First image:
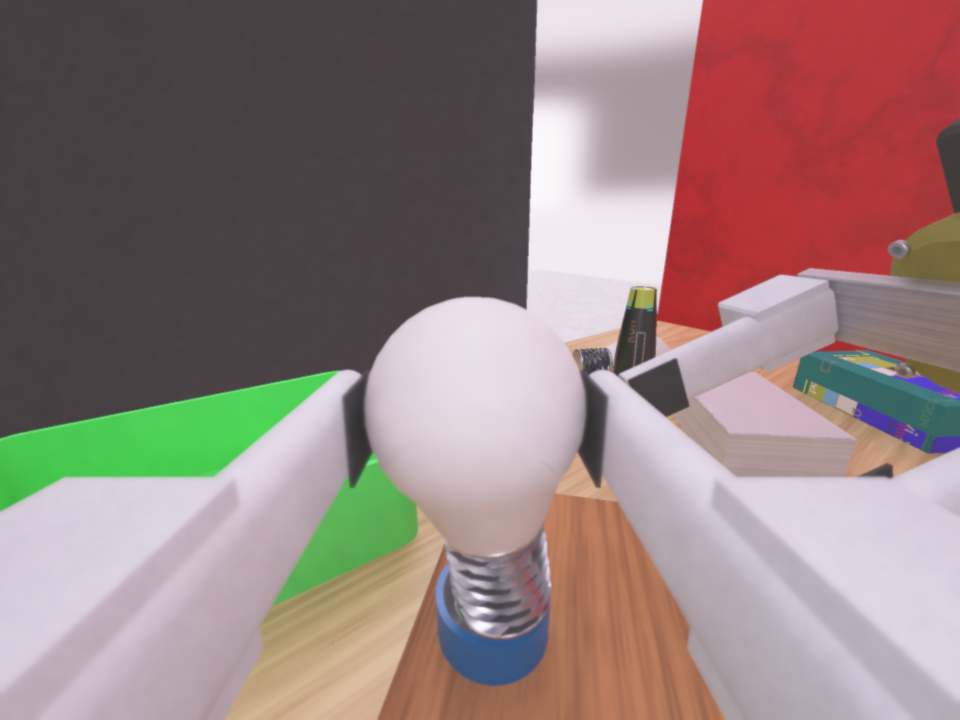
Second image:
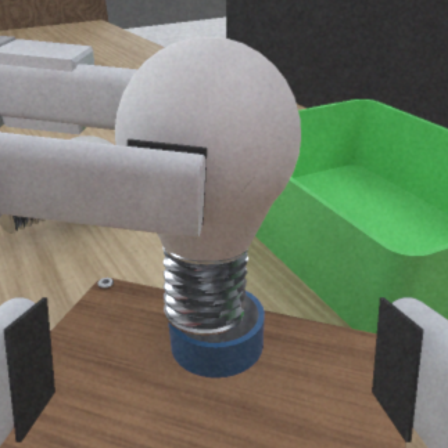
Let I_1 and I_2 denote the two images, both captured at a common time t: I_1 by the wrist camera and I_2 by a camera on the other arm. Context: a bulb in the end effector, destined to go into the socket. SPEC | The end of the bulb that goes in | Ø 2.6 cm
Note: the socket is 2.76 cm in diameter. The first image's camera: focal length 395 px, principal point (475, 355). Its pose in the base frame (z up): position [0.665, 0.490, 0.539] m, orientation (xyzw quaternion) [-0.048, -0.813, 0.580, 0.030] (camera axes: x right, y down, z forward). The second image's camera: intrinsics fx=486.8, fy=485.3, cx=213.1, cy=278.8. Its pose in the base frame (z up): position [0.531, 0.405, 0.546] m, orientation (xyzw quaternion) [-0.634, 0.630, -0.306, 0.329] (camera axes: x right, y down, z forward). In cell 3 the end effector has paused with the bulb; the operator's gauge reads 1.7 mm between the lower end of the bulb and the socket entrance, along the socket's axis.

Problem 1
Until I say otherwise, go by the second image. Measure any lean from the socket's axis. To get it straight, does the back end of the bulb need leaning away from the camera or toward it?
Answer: Toward the camera
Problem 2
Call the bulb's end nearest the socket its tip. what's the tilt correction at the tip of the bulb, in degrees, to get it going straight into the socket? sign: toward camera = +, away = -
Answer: -6.7°
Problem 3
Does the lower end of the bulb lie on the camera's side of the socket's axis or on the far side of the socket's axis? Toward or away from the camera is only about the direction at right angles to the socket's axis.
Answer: Camera's side
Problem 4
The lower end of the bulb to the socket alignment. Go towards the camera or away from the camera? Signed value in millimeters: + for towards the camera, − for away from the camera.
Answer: -1.9
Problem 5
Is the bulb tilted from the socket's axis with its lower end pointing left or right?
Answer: Left
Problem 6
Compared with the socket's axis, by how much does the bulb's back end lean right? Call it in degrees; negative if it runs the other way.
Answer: 3.3
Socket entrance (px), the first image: (492, 589)
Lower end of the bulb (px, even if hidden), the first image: (503, 595)
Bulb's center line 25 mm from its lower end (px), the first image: (491, 518)
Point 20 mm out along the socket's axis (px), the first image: (493, 531)
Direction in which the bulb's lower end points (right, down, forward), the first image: [0.13, 0.95, 0.29]
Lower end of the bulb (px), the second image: (204, 313)
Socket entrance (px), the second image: (216, 313)
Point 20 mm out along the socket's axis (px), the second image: (214, 263)
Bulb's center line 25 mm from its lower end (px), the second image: (205, 243)
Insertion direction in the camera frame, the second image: [0.03, 0.80, 0.60]
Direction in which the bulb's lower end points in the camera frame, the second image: [-0.03, 0.87, 0.50]
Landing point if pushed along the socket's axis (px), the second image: (204, 317)
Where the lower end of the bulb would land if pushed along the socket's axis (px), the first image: (502, 600)
